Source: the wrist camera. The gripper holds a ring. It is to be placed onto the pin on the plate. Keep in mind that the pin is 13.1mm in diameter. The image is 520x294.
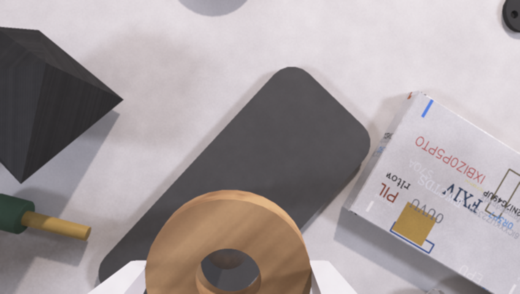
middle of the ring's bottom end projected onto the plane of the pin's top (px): (231, 250)
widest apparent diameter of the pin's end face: 43 px
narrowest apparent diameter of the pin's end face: 41 px
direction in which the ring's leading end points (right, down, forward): [0.00, -0.16, 0.99]
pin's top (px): (227, 248)

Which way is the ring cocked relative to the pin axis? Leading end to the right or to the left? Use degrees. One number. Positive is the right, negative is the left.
4
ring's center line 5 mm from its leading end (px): (229, 272)

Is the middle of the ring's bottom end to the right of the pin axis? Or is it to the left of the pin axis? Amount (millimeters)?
right, 1.1 mm
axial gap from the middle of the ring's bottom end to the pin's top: 11.5 mm

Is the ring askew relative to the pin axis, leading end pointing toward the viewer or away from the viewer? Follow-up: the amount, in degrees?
toward, 7°

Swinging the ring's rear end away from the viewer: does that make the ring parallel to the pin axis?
no
